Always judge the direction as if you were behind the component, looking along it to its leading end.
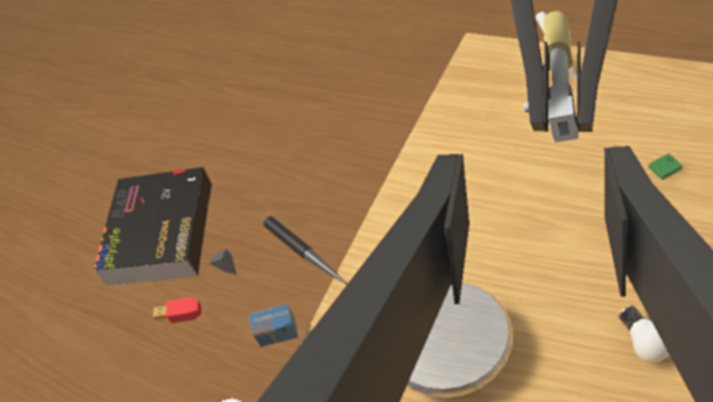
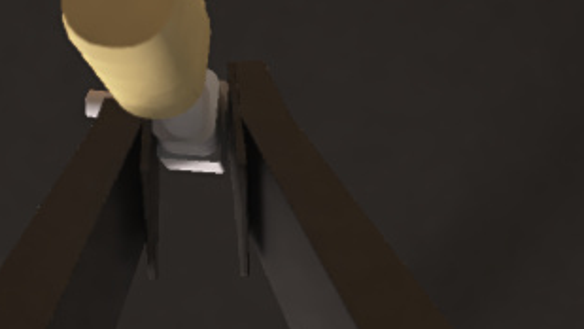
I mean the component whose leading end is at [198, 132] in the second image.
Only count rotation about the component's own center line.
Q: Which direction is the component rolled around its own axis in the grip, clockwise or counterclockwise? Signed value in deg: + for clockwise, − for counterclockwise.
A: 8

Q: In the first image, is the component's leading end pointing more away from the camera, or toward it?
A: toward

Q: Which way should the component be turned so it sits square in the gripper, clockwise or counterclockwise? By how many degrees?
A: 8° counterclockwise
